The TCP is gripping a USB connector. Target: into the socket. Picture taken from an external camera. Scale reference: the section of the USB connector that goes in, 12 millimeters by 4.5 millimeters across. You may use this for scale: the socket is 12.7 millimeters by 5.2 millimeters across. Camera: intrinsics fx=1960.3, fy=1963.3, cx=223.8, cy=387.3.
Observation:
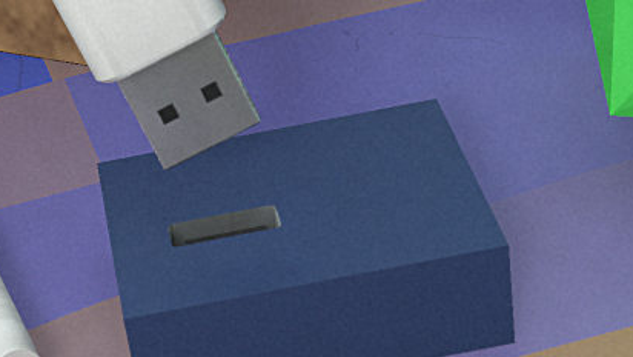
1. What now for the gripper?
Tilt the USB connector's top 18° right and 11° to the near side, pivoting on its leading end. Then push it straight in.

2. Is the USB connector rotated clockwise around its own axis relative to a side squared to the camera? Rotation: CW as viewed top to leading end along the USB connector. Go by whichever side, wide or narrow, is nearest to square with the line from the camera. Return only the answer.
yes

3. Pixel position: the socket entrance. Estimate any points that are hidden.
(224, 225)

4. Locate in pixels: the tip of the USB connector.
(211, 141)

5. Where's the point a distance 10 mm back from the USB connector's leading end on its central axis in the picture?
(170, 63)

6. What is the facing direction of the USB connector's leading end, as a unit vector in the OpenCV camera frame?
[0.45, 0.80, 0.40]

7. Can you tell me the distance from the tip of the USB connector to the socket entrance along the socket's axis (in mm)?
11

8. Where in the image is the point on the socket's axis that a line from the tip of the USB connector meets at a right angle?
(210, 141)

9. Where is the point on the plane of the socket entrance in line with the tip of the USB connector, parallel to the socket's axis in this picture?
(225, 225)

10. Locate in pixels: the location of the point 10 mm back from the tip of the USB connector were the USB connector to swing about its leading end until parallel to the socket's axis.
(198, 60)
